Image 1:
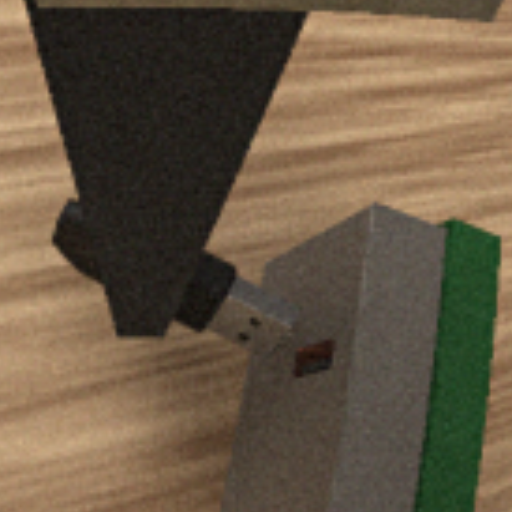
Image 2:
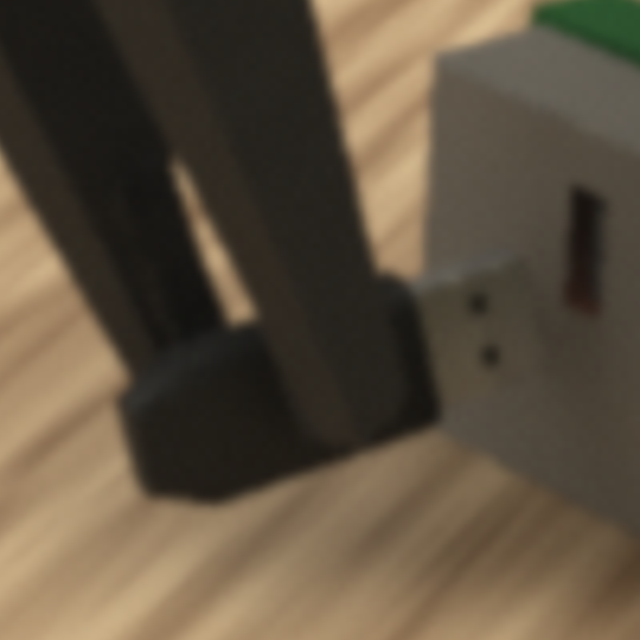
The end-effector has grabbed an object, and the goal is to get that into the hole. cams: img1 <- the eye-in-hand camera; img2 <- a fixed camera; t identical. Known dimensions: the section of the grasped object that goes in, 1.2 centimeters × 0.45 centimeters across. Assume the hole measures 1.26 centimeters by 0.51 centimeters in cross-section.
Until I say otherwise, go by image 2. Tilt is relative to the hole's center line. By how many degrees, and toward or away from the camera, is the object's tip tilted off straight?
18 degrees, toward the camera.

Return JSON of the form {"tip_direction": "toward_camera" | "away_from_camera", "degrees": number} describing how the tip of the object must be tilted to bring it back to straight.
{"tip_direction": "away_from_camera", "degrees": 18}

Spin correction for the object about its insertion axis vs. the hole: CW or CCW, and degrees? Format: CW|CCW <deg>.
CW 14

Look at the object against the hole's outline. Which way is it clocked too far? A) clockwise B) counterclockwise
B

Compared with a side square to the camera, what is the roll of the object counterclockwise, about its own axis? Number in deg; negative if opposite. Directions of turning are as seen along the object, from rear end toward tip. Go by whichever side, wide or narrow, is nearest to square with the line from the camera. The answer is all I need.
-18

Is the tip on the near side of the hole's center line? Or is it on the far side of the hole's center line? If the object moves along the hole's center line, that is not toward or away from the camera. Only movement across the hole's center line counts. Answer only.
far side

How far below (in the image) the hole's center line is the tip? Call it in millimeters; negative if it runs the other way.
3.4

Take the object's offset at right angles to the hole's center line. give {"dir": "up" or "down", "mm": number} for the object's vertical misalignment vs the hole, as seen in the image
{"dir": "down", "mm": 3.4}

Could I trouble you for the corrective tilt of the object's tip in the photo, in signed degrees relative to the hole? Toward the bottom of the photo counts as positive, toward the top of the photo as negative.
+3°

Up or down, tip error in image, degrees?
Up 3°
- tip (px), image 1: (283, 334)
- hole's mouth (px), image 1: (313, 358)
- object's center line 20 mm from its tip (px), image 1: (176, 279)
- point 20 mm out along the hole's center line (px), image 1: (199, 325)
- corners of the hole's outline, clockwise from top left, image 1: (297, 349), (335, 336), (331, 368), (292, 379)
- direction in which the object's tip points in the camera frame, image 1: [0.89, 0.45, -0.05]
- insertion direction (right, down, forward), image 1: [0.93, 0.28, 0.22]
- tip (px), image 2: (527, 307)
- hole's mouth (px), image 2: (585, 252)
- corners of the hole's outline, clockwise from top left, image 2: (570, 182), (607, 199), (599, 322), (563, 304)
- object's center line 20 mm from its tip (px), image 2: (339, 374)
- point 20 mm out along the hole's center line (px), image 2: (424, 300)
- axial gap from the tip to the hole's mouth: 2.8 mm
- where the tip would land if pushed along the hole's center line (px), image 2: (549, 300)
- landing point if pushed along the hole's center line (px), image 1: (298, 338)

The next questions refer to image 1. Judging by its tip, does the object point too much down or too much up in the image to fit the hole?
down

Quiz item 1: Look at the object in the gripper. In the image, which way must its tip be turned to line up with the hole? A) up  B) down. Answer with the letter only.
A
